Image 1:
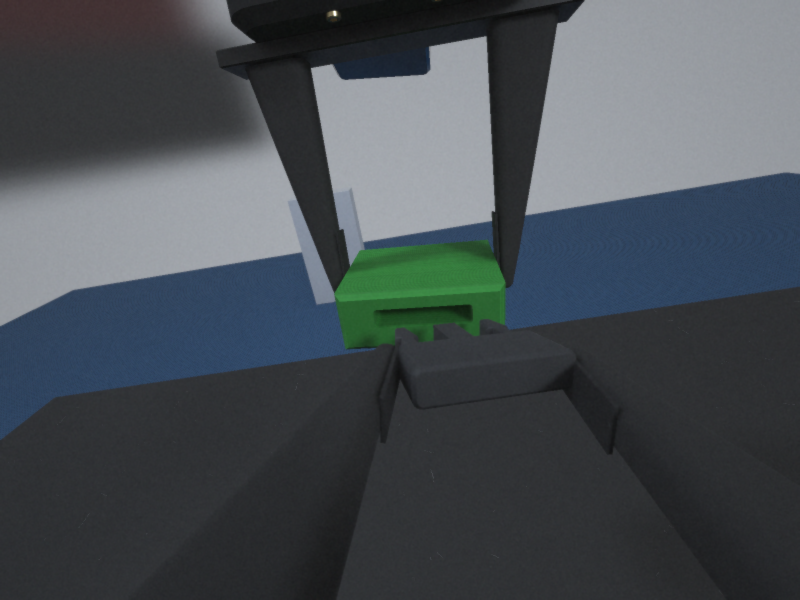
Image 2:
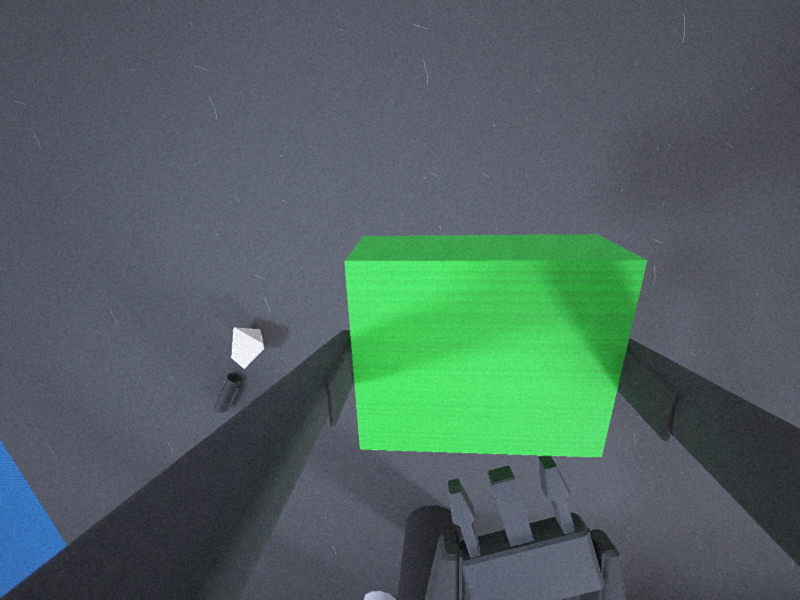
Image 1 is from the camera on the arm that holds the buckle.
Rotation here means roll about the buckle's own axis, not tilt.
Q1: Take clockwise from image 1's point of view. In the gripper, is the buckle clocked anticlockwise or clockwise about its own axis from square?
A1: anticlockwise
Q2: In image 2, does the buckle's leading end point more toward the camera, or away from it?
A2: toward
